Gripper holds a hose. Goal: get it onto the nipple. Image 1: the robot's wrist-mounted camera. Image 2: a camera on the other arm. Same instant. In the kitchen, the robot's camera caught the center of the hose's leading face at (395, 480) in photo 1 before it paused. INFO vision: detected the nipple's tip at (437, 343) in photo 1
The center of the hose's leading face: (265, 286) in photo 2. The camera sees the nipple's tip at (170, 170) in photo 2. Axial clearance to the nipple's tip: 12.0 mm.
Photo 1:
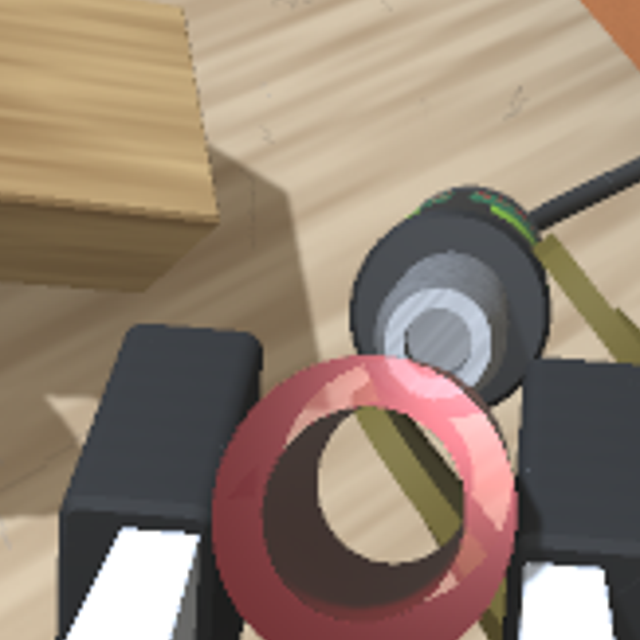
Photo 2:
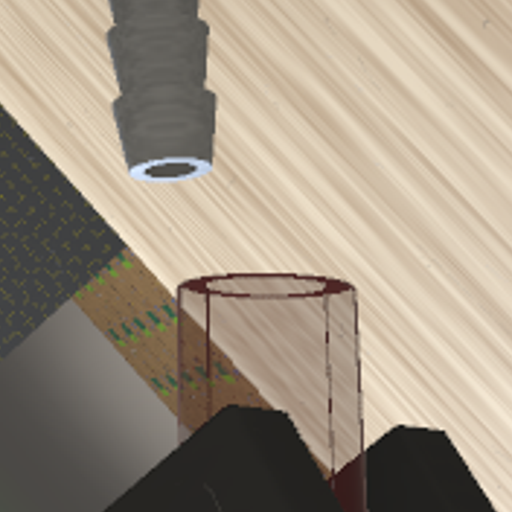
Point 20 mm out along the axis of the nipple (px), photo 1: (426, 372)
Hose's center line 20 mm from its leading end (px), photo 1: (381, 495)
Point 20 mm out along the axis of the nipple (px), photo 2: (191, 391)
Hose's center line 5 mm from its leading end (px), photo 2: (267, 345)
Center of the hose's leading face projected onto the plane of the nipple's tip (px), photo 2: (249, 153)
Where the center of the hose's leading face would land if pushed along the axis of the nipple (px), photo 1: (404, 455)
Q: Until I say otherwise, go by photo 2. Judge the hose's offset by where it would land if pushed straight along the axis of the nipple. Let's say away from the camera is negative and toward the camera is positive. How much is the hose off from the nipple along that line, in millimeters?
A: +3.3 mm
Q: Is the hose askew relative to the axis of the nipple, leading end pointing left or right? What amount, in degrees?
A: 4.7° right
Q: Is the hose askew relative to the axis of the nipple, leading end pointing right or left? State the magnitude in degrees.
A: 4.7° right
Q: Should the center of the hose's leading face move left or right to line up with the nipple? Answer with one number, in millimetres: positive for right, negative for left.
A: -7.2
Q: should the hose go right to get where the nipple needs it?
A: no
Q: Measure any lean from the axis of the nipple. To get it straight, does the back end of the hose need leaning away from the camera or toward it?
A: Toward the camera
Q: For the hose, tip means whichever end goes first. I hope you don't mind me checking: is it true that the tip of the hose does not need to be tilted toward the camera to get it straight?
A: Yes
